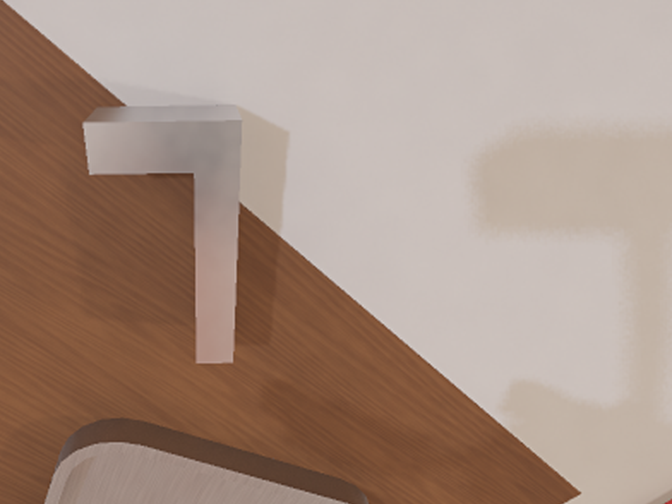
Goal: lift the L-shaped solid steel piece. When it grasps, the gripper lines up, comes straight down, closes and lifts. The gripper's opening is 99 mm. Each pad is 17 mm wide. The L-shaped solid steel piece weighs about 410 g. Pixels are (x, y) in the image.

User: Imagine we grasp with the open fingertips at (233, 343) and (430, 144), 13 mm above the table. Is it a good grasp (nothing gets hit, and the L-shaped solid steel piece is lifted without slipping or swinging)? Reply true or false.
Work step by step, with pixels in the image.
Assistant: Way in: a finger hits the L-shaped solid steel piece at (231, 361).
Answer: false
